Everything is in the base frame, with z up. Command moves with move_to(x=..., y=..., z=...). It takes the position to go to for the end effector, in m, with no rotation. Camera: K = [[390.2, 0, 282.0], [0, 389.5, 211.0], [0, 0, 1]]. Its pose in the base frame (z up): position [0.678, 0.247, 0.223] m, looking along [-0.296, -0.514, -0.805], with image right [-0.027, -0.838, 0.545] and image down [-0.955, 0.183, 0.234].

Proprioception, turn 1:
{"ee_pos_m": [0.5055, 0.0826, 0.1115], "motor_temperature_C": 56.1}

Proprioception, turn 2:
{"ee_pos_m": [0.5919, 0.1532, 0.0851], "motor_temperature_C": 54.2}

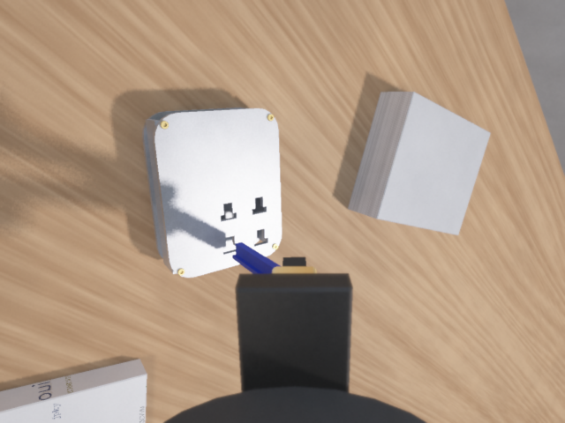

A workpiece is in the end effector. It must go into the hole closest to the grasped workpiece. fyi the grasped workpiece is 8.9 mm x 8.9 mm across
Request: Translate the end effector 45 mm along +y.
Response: move_to(x=0.5919, y=0.1982, z=0.0851)
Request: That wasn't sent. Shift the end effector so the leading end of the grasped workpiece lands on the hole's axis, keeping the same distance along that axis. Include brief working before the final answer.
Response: Now at [0.5919, 0.1532, 0.0851]
Move by [0.0003, 0.0007, 0.0000]
x: 0.5919 + 0.0003 = 0.5922
y: 0.1532 + 0.0007 = 0.1539
z: 0.0851 + 0.0000 = 0.0851
So: move_to(x=0.5922, y=0.1539, z=0.0851)
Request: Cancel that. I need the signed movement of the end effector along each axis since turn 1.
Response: [0.0864, 0.0706, -0.0264]
